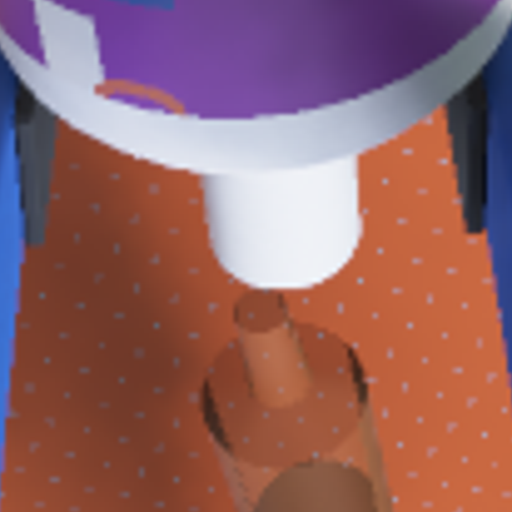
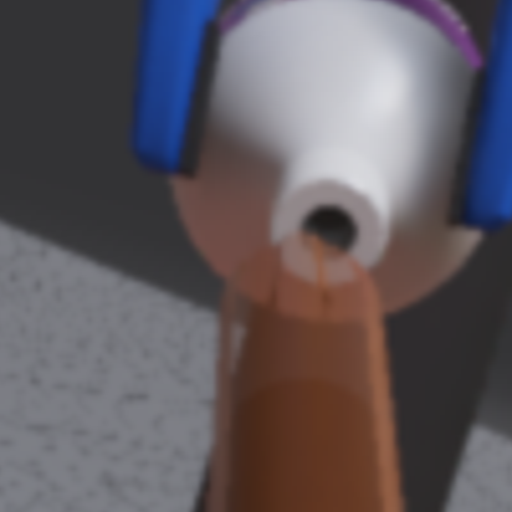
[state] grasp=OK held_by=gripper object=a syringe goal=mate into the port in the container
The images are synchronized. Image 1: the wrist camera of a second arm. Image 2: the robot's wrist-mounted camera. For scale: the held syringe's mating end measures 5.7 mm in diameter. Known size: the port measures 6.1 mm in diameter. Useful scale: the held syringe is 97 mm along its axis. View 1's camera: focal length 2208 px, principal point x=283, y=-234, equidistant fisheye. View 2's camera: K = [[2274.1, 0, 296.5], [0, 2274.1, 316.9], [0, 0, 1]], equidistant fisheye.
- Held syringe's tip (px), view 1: x=260, y=310
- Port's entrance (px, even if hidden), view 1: x=284, y=232
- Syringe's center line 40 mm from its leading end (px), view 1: x=314, y=501
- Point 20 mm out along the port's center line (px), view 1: x=300, y=369
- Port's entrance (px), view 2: x=328, y=232
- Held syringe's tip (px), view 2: x=298, y=252
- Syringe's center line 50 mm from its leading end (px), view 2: x=304, y=483
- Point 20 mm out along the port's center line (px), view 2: x=323, y=283
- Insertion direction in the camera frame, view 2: [0.04, -0.28, 0.96]
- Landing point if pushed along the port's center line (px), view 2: x=302, y=226
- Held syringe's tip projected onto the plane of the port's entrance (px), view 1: x=250, y=235

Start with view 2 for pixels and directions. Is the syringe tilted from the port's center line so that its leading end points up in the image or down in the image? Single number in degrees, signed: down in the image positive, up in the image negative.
-6.9

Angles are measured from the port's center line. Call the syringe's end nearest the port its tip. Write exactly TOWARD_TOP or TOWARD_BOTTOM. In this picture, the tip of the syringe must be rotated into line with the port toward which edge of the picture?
TOWARD_BOTTOM

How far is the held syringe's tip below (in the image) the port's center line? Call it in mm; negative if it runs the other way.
-1

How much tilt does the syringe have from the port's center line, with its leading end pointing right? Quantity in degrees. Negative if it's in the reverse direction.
-2.5

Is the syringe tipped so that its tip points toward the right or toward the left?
Its tip points toward the left.

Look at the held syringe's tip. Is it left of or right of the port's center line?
Left
